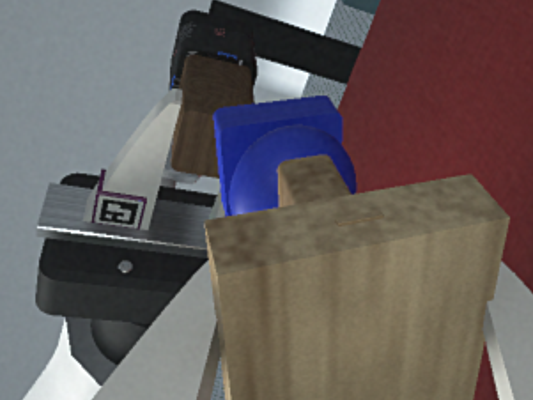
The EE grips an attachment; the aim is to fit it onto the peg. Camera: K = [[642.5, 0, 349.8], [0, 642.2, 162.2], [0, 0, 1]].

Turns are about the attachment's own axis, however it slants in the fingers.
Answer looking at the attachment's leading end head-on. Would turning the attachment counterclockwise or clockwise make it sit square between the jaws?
clockwise
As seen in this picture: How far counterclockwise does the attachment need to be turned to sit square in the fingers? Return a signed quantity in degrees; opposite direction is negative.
+2
